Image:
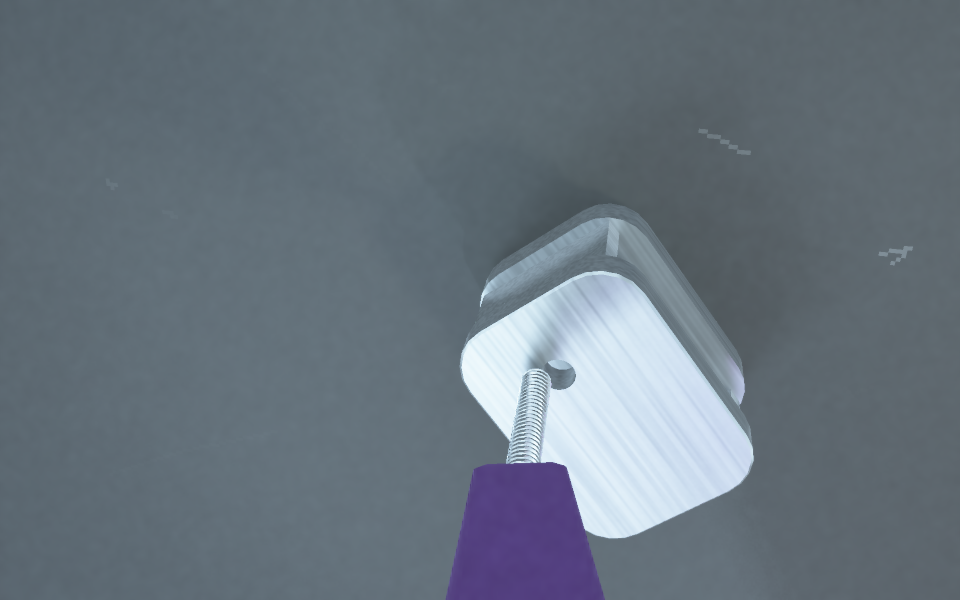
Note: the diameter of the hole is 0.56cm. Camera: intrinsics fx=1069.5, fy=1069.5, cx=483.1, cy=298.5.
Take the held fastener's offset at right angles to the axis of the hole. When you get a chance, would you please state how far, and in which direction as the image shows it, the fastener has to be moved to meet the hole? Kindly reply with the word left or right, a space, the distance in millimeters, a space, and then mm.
right 3.3 mm
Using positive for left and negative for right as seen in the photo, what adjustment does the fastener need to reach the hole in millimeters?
-3.3 mm
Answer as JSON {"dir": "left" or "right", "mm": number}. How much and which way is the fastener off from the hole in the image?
{"dir": "left", "mm": 3.3}
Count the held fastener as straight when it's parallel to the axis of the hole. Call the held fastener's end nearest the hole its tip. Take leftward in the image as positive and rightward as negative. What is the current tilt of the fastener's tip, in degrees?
2°
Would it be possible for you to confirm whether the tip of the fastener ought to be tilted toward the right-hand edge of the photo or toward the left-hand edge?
It ought to be tilted toward the right-hand edge.
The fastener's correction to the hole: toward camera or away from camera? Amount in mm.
Toward camera, 0.9 mm.
